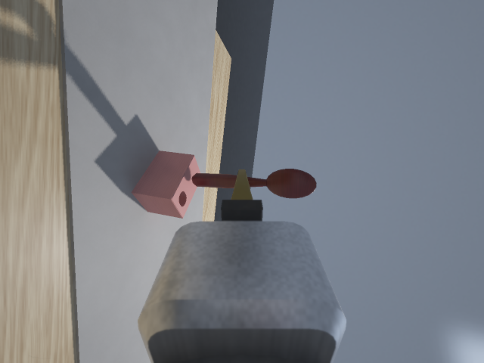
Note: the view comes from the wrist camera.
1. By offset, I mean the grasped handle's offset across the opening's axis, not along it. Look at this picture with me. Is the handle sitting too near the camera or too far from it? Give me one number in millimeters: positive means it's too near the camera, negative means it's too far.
-9.2 mm

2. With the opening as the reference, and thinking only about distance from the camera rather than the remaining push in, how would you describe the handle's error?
Further from the camera than the target

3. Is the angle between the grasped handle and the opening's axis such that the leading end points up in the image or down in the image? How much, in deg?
Down, 5°

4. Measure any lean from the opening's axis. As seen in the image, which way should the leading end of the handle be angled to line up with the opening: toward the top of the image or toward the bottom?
top

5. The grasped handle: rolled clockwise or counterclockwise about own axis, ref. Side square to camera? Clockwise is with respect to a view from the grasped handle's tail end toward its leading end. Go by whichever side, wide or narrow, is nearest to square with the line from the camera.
Counterclockwise

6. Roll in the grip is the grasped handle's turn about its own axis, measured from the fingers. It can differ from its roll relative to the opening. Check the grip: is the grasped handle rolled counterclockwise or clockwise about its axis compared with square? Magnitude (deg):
Unclear from this view: somewhere between 22° clockwise and 12° counterclockwise. A closer look or another angle would help.

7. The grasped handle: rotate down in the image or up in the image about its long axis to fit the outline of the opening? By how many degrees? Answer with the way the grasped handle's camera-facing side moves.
Hard to tell from this view: somewhere between 17° down and 50° down. I'd look again from closer, or from another side.

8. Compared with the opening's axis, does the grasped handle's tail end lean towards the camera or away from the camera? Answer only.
Towards

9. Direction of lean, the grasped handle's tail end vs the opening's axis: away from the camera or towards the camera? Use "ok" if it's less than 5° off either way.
Towards

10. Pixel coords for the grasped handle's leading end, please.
(193, 179)

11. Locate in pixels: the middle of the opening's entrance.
(182, 198)

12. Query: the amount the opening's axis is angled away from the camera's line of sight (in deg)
64°

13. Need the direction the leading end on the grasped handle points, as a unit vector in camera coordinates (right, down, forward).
[-0.95, -0.04, 0.32]

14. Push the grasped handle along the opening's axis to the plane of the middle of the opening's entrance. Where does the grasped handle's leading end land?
(190, 179)

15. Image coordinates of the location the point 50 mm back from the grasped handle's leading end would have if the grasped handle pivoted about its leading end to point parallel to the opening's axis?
(243, 187)

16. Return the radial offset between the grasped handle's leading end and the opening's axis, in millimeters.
21.7 mm
